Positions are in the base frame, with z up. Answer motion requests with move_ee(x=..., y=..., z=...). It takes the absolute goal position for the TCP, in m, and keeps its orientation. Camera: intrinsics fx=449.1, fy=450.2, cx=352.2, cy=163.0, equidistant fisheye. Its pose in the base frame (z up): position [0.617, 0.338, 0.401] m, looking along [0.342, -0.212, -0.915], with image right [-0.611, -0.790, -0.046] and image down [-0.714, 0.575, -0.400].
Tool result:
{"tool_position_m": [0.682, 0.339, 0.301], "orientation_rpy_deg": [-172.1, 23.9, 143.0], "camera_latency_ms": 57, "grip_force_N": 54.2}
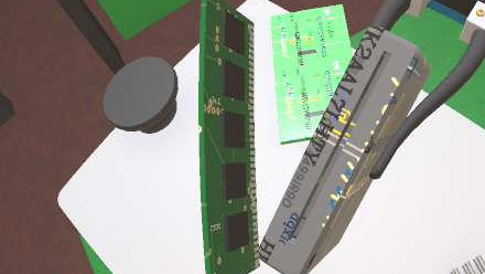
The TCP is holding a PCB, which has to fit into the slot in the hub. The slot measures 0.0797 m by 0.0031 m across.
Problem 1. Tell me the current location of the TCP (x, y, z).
[0.682, 0.339, 0.301]
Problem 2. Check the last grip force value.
54.2 N
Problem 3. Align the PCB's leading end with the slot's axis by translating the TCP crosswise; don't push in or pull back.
move_ee(x=0.665, y=0.328, z=0.302)
